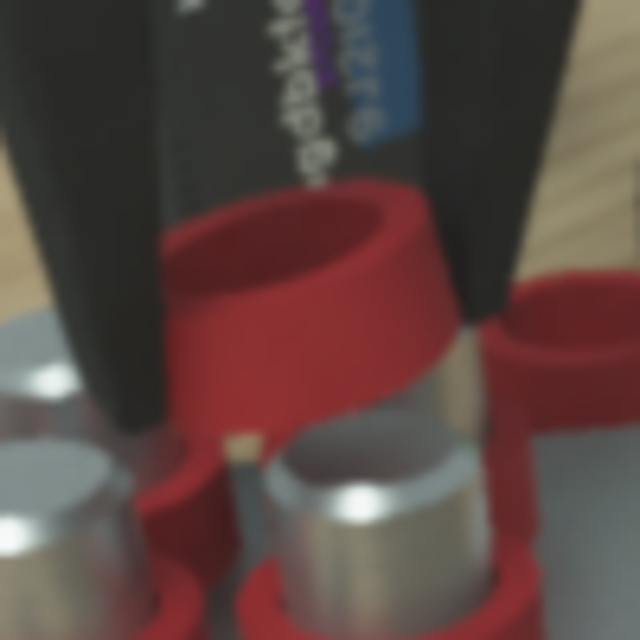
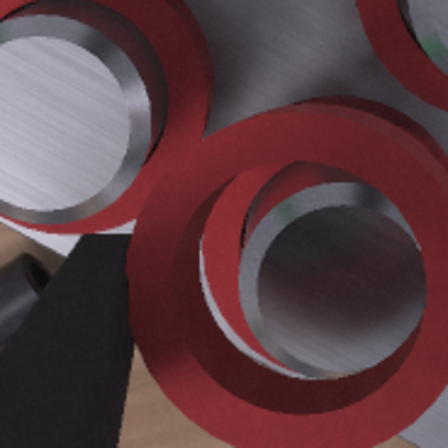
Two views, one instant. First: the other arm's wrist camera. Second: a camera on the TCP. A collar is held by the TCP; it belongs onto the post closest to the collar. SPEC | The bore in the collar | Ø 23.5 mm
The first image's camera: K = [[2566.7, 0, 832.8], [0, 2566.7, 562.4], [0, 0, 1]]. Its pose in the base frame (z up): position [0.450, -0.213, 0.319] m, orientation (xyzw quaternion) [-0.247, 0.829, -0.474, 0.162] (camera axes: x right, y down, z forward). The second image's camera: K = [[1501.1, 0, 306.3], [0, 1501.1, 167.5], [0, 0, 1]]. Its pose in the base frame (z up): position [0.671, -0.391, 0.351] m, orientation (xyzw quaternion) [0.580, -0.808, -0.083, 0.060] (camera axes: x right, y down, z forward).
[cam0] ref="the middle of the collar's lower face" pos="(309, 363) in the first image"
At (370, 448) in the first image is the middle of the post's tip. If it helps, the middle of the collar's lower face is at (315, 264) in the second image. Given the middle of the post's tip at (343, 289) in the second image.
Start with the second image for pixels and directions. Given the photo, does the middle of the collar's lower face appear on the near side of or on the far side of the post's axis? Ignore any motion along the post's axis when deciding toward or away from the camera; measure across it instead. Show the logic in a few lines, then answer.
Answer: The second image: leading end at (315, 264), post at (343, 289)
The first image: leading end at (309, 363), post at (370, 448)
Let g be the gap along the axis, d the offset away from the second image's camera, and s the offset to the right in the second image
s ≈ -2.7 mm
In the second image it looks -2.7 mm out along the axis: 0.28 g + 0.96 d + 0.03 s = -2.7
In the first image it looks 9.5 mm out along the axis: 0.9 g - 0.39 d + 0.21 s = 9.5
Solving: g = 8.9 mm, d = -5.3 mm
Answer: Near side

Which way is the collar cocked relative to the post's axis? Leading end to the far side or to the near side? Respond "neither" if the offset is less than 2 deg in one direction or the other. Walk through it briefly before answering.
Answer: Leading end at (315, 264)
10 mm back along its center line: (302, 282)
If it were straight, that would be at (315, 293)
The difference has a component of 11.1 px to the near side
At about 10.34 px/mm, that's 11.1 / 10.34 = 1.1 mm
Its tail end leans asin(1.1 / 10) = 6° that way, so its leading end points to the far side
Answer: Far side

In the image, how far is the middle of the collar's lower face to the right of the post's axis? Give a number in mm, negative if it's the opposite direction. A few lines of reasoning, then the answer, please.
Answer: Leading end at (315, 264), post at (343, 289)
Gap along the axis ≈ 8.9 mm
Pushed straight on, it lands at (314, 241)
Its miss has a component of 25.7 px left
Scale that way ≈ 9.45 px/mm
Offset = 25.7 / 9.45 = 2.7 mm
Answer: -2.7
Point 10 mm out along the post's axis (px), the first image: (358, 361)
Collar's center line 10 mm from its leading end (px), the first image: (280, 275)
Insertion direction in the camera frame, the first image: [0.03, 0.87, 0.50]
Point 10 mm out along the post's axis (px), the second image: (345, 317)
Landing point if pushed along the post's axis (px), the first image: (321, 440)

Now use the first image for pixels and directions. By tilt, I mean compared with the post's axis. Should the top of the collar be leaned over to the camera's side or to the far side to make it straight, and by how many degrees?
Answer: To the camera's side, 2 degrees.
